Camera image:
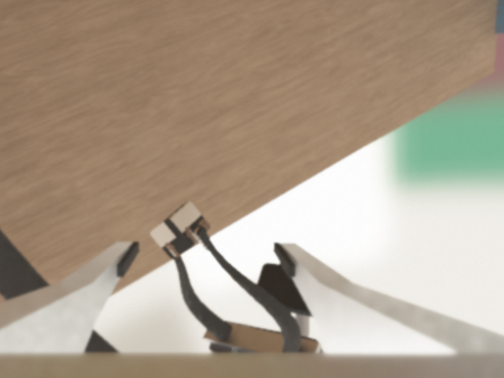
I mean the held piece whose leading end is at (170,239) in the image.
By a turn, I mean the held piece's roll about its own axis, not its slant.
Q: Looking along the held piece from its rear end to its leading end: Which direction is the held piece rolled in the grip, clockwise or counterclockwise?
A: Clockwise

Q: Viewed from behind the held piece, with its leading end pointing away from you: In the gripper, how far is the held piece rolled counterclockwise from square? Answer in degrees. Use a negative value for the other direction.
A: -27
